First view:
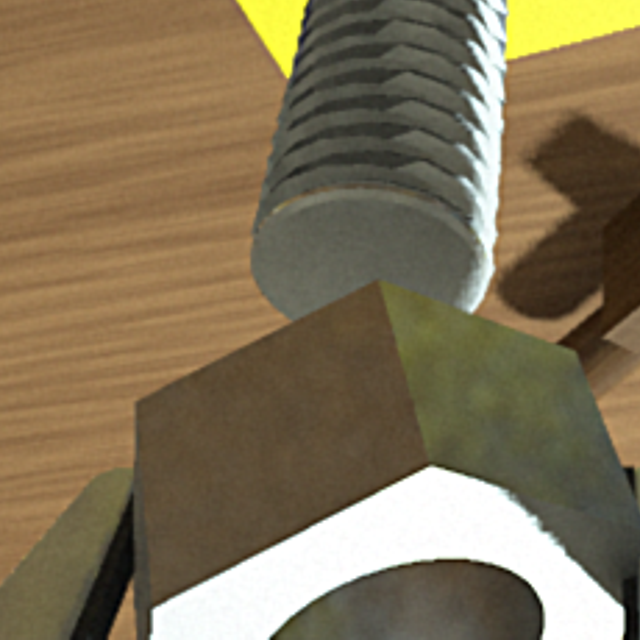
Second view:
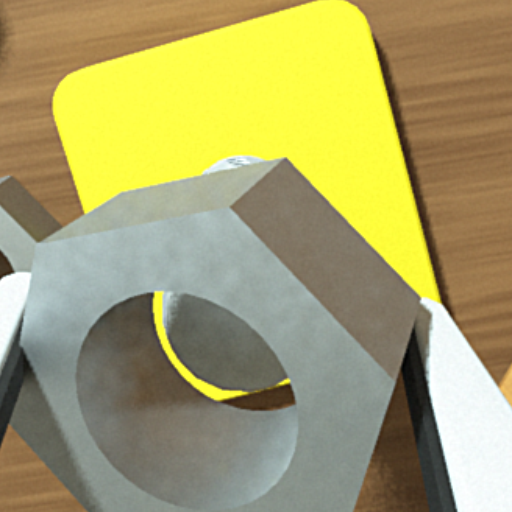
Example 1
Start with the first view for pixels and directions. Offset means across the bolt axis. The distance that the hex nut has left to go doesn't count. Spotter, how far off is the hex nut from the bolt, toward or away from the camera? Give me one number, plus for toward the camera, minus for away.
-5.8 mm

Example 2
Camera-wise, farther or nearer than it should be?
Farther

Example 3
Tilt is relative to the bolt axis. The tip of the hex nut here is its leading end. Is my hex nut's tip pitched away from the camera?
Yes.

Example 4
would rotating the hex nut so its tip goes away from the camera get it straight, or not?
no

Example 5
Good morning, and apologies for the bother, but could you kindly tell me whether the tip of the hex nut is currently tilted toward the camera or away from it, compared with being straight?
Away

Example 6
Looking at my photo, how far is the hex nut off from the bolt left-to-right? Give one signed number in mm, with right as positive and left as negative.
+1.1 mm

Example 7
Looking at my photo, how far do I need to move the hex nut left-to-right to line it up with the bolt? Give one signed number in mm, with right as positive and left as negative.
-1.1 mm

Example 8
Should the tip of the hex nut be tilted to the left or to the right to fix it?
The tip should be tilted to the right.

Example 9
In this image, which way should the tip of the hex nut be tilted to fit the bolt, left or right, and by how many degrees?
Right, 16.3 degrees

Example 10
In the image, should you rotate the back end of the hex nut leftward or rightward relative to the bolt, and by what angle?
Leftward, 16.3°
